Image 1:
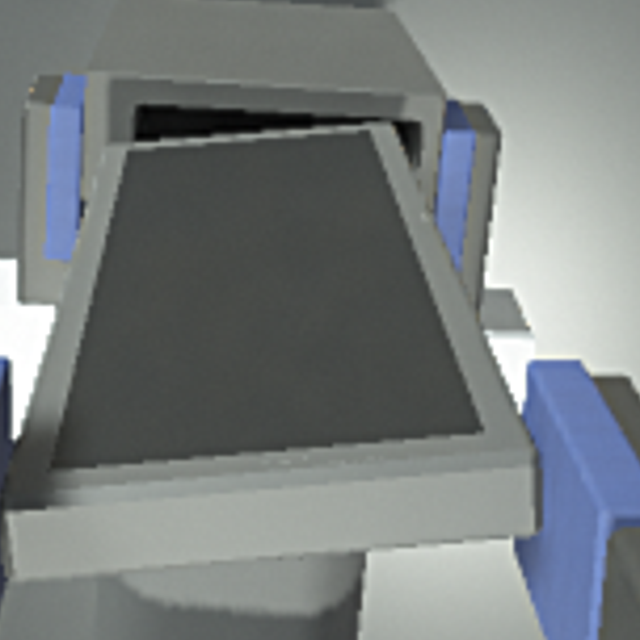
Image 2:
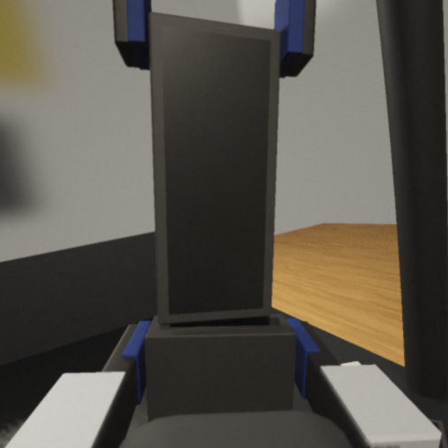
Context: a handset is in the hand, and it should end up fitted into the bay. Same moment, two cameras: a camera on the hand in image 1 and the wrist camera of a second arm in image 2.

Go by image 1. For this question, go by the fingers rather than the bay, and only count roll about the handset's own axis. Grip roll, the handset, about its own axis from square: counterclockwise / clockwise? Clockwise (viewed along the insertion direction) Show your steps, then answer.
Across its tip, its midline runs from (111, 168) to (388, 145)
Square in the fingers, that would run from (111, 155) to (388, 159)
So it's rolled about 6° counterclockwise
Final answer: counterclockwise
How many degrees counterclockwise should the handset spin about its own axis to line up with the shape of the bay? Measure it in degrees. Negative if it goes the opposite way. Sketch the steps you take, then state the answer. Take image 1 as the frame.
Across its tip, its midline runs from (111, 168) to (388, 145)
Matched to the bay, that would run from (111, 148) to (388, 165)
So it's rolled about 9° counterclockwise
Final answer: -9
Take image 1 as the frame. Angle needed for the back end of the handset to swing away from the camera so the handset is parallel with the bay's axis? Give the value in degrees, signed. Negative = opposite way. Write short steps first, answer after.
If it were straight, the handset would be seen about 17° from end-on
It's seen about 17° from end-on
Its back end leans 17 - 17 = 0°
Final answer: 0
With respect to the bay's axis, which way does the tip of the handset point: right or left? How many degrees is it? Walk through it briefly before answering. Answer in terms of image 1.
Tip at (250, 157)
50 mm back along its center line: (256, 253)
If it were straight, that would be at (256, 253)
The difference has a component of 0.0 px right
At about 6.76 px/mm, that's 0.0 / 6.76 = 0.0 mm
Its back end leans asin(0.0 / 50) = 0° that way
Final answer: 0°
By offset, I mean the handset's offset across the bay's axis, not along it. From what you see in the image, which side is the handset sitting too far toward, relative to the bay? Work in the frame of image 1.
The left
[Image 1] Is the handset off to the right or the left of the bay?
It's off to the left.
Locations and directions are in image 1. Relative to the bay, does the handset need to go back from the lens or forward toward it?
Forward toward the lens, 2.1 mm.
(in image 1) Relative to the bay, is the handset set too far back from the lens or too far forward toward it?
Too far back from the lens, 2.1 mm.
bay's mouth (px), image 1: (278, 138)
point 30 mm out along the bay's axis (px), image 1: (285, 188)
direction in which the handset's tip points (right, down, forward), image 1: [-0.05, -0.22, 0.97]
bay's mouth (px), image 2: (225, 322)
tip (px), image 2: (215, 318)
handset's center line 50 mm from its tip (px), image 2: (215, 211)
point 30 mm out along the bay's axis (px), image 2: (226, 261)
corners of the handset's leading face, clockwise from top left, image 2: (160, 319), (264, 311), (269, 316), (160, 325)
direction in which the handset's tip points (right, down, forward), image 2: [-0.01, 0.99, 0.16]
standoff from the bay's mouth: 3.3 mm
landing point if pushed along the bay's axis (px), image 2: (215, 324)
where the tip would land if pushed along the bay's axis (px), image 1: (250, 152)
